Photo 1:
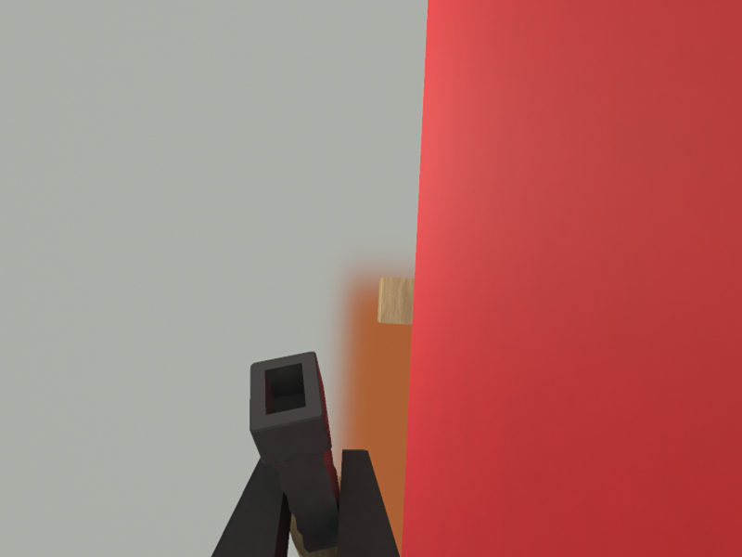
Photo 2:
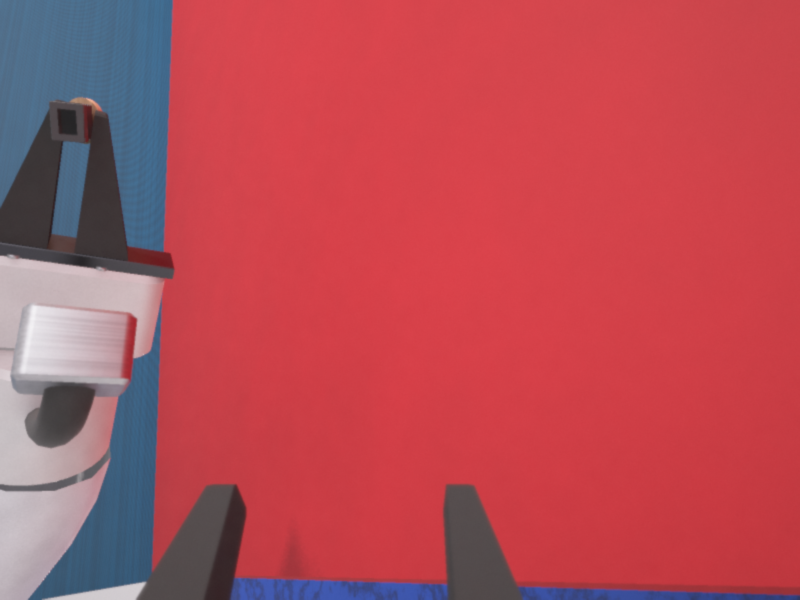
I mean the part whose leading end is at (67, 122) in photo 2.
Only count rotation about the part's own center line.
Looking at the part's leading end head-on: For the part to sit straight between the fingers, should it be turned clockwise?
yes
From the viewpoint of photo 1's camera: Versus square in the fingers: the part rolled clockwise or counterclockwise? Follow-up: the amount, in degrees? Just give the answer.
10 degrees counterclockwise
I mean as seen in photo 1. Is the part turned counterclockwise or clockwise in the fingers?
counterclockwise
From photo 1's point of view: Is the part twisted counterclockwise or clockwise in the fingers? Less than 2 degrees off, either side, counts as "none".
counterclockwise
